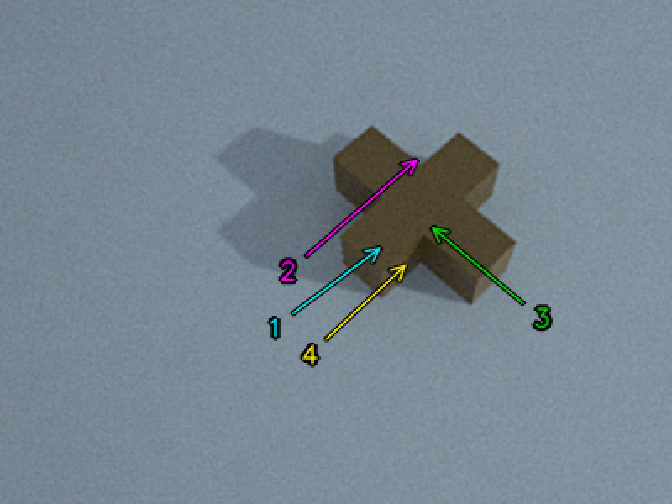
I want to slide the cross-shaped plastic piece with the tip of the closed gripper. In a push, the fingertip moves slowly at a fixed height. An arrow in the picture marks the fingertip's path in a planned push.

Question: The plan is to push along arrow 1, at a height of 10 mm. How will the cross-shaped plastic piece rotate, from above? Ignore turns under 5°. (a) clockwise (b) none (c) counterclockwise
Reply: b
